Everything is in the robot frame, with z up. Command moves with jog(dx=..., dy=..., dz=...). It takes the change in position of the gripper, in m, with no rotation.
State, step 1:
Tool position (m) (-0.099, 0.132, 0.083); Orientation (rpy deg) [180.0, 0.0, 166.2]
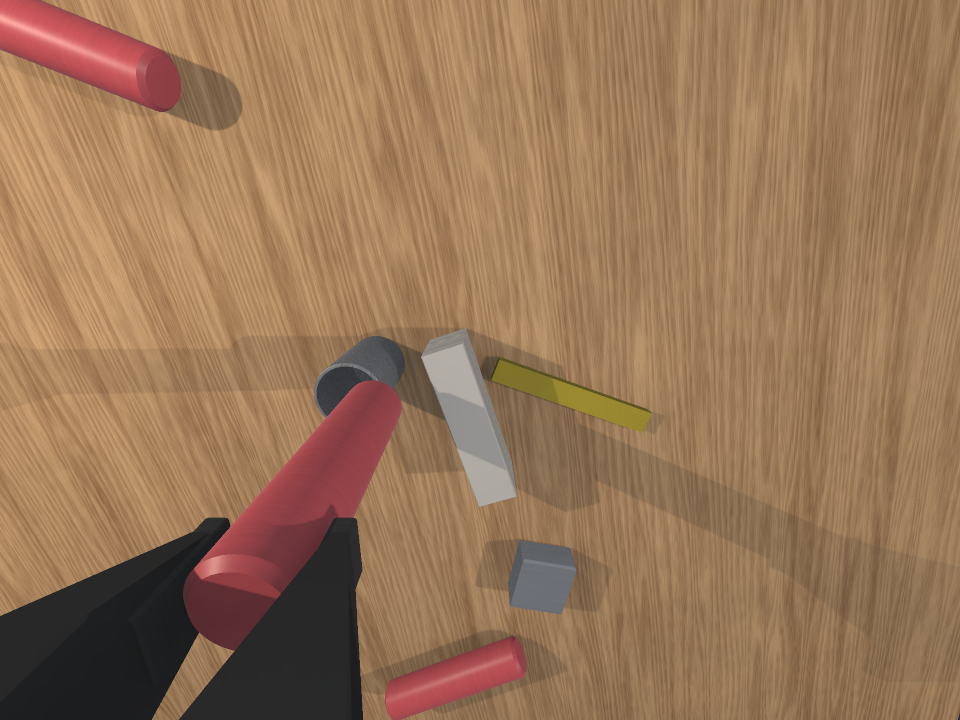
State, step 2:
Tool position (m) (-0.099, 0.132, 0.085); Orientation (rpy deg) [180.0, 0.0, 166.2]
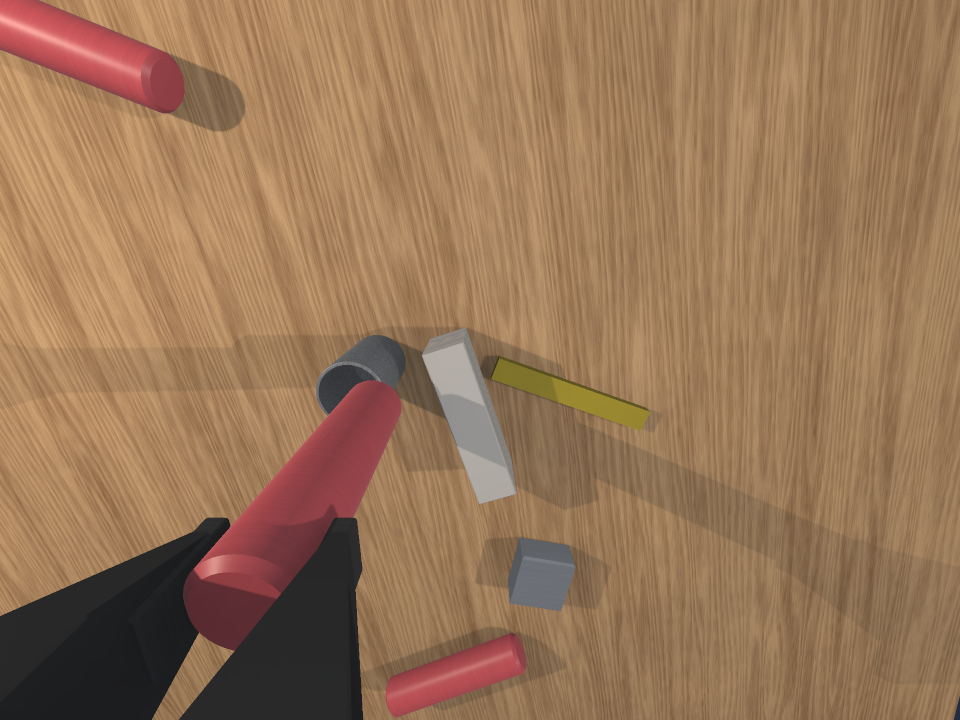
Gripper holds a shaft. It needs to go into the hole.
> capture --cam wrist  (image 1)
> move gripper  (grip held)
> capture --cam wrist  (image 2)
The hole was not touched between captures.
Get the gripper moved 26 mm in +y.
jog(dx=0.000, dy=0.026, dz=0.000)

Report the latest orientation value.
[180.0, 0.0, 166.2]

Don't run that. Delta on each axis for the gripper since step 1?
(0.000, 0.000, 0.002)
